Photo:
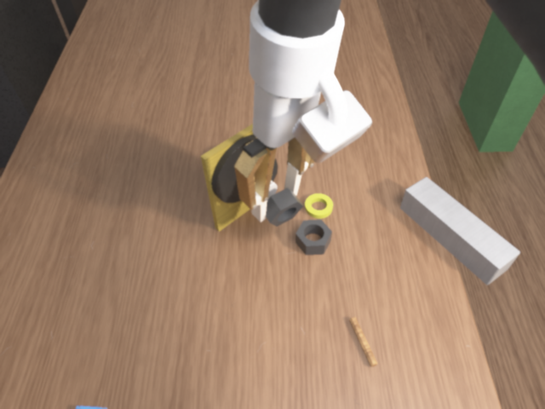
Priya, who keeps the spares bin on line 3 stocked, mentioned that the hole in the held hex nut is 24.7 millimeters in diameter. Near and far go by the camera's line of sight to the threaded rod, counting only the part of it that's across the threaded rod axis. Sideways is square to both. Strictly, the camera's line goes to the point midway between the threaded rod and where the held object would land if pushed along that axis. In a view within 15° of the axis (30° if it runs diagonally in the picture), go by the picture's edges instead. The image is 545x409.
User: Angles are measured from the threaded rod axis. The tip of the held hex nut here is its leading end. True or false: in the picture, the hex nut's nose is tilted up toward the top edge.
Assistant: True
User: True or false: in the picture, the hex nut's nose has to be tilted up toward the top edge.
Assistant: False
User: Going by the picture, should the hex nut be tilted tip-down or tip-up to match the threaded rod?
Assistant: tip-down
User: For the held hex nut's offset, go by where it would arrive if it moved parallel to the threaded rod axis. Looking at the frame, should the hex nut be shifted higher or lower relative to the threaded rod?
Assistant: Higher
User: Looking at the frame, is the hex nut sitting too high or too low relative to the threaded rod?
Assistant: Too low
